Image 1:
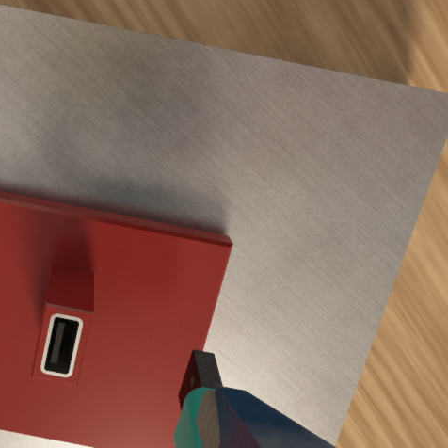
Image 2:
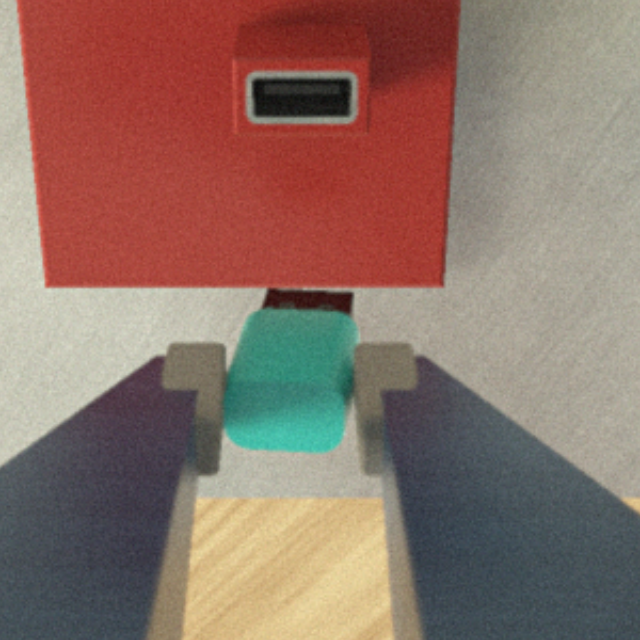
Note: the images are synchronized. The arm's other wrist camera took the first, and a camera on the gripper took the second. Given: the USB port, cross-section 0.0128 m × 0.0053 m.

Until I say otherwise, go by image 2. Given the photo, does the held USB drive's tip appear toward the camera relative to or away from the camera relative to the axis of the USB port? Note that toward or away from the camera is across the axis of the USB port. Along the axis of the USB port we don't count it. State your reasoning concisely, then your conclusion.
Image 2: tip at (310, 304), USB port at (301, 97)
Image 1: tip at (195, 374), USB port at (61, 345)
Let g be the gap along the axis, d the offset away from image 2's camera, and s the offset to the right in image 2
s ≈ 0.7 mm
In image 2 it looks 27.6 mm out along the axis: 0.26 g + 0.97 d - 0.01 s = 27.6
In image 1 it looks 2.7 mm out along the axis: 0.52 g + 0.06 d - 0.85 s = 2.7
Solving: g = 3.2 mm, d = 27.6 mm
Answer: away
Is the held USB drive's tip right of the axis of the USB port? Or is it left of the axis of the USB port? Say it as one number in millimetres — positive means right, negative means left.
+0.7
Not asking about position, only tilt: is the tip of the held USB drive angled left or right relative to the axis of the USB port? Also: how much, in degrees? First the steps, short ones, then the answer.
Tip at (310, 304)
30 mm back along its center line: (284, 411)
If it were straight, that would be at (312, 411)
The difference has a component of 28.0 px left
At about 8.67 px/mm, that's 28.0 / 8.67 = 3.2 mm
Its tail end leans asin(3.2 / 30) = 6° that way, so its tip points right
Answer: right, 6 degrees
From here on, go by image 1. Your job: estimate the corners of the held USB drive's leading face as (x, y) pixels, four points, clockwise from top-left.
(192, 348), (214, 352), (199, 399), (177, 395)
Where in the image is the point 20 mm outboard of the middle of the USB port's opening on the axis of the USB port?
(55, 408)
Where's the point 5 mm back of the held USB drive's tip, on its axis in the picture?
(199, 391)
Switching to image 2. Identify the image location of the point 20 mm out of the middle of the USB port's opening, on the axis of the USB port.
(302, 143)
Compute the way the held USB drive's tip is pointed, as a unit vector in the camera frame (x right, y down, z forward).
[0.11, -0.45, 0.88]
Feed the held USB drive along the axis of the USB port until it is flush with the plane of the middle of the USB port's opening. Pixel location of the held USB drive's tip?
(310, 295)
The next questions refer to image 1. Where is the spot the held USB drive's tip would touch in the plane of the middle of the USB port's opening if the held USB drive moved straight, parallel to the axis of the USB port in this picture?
(193, 366)
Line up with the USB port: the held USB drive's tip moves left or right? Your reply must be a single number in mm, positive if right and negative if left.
-27.0
